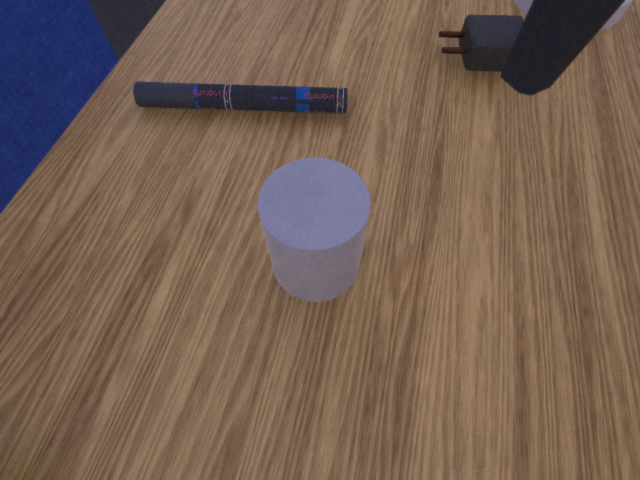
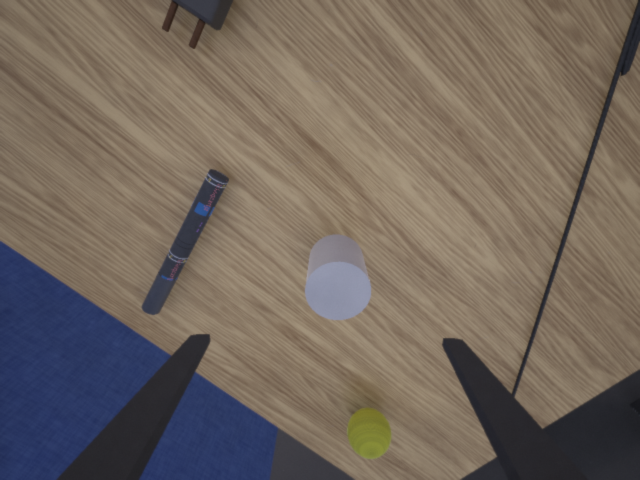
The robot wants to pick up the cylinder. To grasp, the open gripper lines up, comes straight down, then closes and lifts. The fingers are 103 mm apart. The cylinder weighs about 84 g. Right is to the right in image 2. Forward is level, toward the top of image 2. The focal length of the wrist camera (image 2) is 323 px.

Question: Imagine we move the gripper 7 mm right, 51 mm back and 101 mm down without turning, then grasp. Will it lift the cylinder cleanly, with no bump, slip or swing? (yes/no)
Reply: no

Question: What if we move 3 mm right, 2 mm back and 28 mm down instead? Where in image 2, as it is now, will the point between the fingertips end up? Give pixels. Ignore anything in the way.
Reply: [331, 308]

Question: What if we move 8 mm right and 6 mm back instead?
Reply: [342, 351]

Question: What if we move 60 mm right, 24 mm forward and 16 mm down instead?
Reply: [456, 276]

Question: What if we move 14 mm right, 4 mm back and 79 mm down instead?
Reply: [346, 270]

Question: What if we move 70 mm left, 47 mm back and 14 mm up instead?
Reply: [172, 443]

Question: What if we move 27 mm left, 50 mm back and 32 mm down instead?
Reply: [279, 373]

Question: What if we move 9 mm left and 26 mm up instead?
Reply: [301, 383]

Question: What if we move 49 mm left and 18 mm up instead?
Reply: [201, 367]
